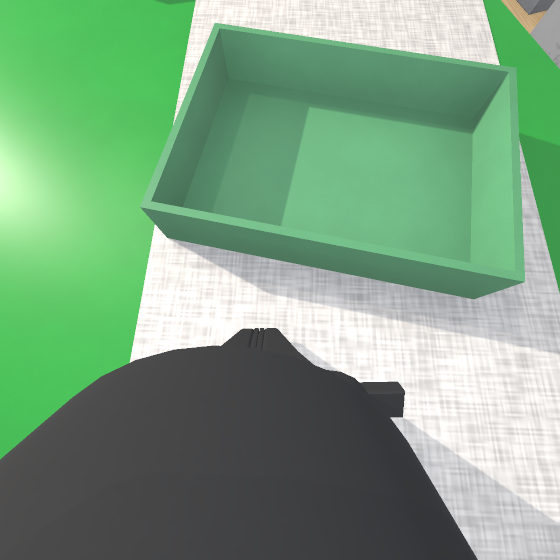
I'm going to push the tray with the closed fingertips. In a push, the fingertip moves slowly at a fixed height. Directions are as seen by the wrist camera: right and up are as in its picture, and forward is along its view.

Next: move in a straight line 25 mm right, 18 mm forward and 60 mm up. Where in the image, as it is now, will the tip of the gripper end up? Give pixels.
(306, 221)

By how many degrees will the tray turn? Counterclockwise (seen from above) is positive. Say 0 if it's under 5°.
0
